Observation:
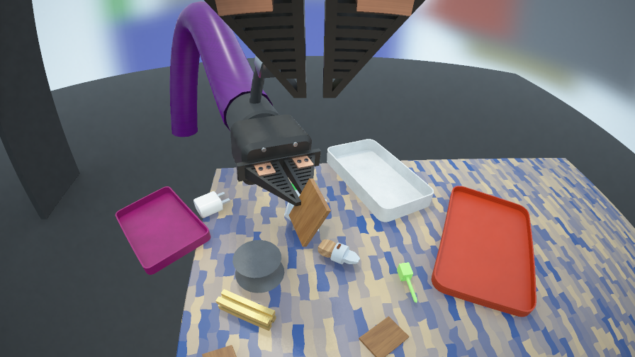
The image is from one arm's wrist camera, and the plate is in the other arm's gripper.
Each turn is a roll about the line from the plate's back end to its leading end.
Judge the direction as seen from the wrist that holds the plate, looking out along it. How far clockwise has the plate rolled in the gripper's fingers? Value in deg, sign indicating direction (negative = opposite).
-18
